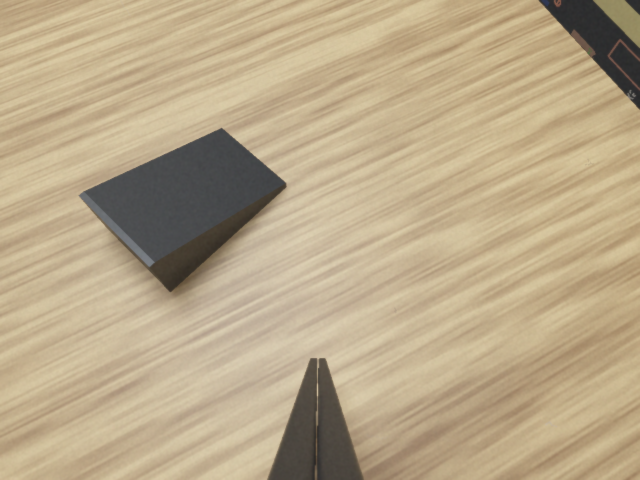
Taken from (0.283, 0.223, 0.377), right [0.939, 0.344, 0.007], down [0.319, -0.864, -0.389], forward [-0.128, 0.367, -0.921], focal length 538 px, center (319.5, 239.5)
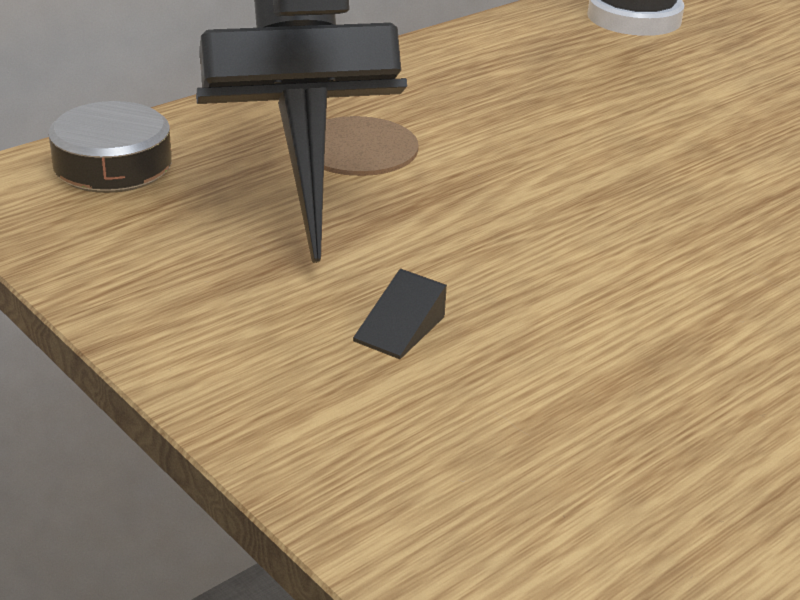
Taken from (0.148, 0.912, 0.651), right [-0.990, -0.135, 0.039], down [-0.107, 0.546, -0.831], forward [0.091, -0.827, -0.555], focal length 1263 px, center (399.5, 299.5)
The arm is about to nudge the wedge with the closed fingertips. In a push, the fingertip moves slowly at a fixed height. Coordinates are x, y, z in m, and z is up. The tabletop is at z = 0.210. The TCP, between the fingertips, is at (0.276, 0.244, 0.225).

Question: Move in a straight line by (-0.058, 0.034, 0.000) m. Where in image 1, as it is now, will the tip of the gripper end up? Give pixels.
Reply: (181, 211)

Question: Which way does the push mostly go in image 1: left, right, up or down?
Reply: up

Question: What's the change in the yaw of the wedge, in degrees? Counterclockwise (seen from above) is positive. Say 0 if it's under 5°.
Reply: 0

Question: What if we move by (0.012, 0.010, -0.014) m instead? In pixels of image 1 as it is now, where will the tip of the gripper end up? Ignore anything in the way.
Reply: (365, 369)

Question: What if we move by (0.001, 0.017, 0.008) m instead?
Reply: (342, 315)

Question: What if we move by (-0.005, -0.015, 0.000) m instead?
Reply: (279, 424)

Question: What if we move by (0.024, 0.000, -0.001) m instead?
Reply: (399, 411)
